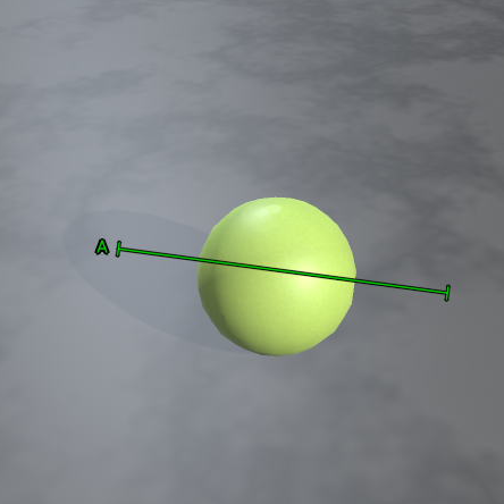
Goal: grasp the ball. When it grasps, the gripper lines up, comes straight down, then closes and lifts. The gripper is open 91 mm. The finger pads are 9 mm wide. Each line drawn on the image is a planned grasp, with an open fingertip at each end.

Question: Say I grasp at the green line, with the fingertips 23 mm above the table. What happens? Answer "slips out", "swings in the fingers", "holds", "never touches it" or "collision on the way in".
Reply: holds
